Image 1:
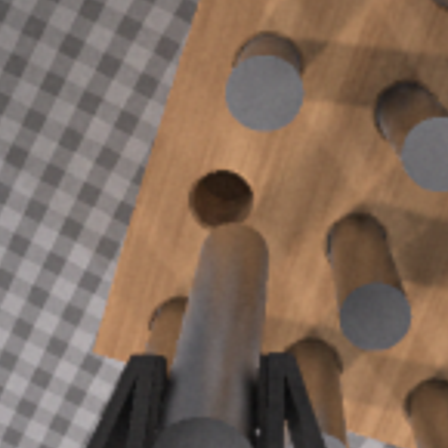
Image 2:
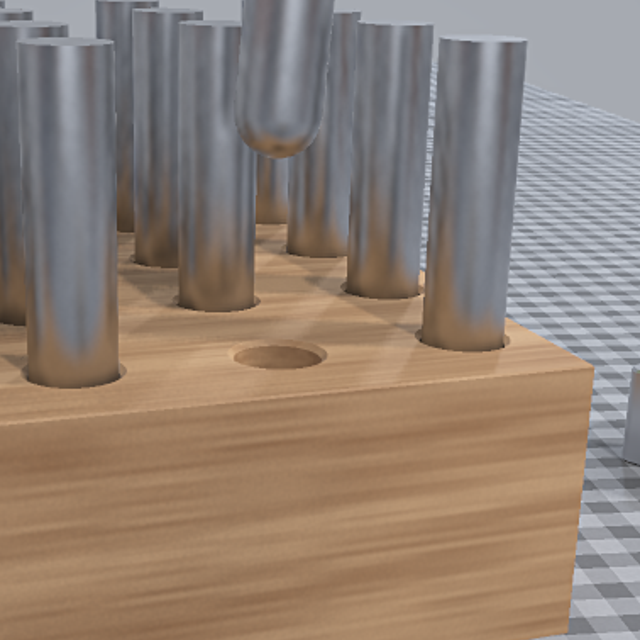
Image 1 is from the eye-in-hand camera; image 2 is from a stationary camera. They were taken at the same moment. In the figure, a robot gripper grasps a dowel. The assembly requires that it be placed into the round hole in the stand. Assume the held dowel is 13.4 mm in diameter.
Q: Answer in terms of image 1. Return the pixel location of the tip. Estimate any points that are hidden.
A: (236, 245)
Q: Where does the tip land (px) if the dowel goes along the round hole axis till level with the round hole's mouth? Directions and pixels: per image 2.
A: (269, 344)
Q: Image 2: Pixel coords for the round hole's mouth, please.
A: (277, 353)
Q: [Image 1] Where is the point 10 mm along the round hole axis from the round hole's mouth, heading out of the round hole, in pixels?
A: (220, 211)
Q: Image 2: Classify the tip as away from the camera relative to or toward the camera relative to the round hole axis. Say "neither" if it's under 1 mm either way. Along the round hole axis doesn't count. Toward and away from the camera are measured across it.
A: Away
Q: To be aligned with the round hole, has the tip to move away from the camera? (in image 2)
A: No
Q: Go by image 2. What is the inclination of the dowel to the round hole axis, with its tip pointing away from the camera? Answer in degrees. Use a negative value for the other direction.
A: -2
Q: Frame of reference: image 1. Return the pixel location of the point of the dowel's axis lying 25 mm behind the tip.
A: (228, 297)
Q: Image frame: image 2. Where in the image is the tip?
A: (273, 157)
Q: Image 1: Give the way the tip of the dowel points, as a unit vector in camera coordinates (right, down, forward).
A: [0.02, -0.51, 0.86]
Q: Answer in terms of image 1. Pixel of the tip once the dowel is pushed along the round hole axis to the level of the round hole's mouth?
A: (242, 208)
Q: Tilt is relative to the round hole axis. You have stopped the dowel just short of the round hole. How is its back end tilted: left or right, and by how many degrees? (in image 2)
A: Right, 4°
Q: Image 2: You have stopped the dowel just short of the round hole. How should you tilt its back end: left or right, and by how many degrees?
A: Left, 4°
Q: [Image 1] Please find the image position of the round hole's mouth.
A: (222, 200)
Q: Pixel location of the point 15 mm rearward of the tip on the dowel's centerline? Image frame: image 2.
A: (283, 56)
